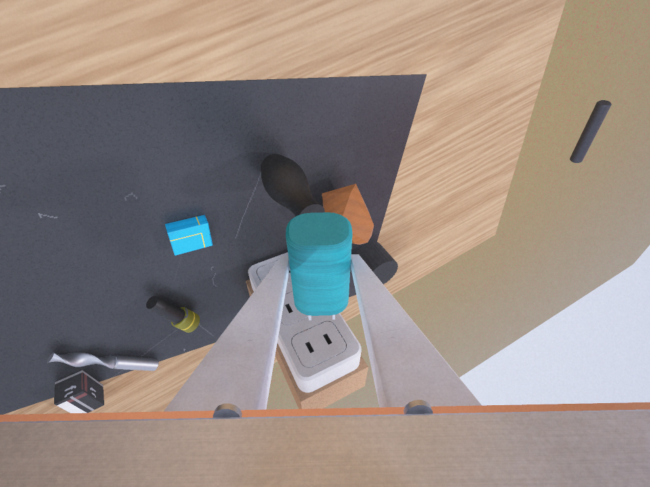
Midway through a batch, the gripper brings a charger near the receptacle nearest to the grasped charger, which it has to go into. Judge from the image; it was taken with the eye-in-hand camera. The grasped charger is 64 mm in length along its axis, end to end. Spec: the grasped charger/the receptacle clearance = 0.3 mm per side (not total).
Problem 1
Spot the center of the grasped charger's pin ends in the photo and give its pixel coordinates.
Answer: (321,315)
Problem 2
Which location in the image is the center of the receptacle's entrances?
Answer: (318,343)
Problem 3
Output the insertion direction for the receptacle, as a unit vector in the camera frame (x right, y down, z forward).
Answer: [0.02, 0.70, 0.71]
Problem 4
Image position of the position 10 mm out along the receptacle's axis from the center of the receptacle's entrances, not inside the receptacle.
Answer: (318,335)
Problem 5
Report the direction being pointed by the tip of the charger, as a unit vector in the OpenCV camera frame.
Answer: [0.02, 0.71, 0.71]
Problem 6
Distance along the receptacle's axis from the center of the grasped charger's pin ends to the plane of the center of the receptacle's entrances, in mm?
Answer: 40 mm
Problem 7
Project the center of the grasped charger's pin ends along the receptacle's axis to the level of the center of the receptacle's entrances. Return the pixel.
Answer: (322,350)
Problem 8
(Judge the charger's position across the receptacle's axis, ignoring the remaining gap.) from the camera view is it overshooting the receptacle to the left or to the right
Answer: to the right
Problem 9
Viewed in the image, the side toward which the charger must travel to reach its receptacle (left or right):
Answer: Left
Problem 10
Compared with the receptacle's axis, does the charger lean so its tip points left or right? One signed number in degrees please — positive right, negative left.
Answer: 0
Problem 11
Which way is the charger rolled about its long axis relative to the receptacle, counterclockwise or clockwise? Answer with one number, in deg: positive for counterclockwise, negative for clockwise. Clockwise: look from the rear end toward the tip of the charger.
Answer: -26
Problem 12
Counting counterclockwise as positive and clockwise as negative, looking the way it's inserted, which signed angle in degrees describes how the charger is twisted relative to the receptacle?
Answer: -26°
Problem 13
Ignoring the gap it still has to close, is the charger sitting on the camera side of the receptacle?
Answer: Yes
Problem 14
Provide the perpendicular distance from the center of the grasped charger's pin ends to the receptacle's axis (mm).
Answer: 6 mm
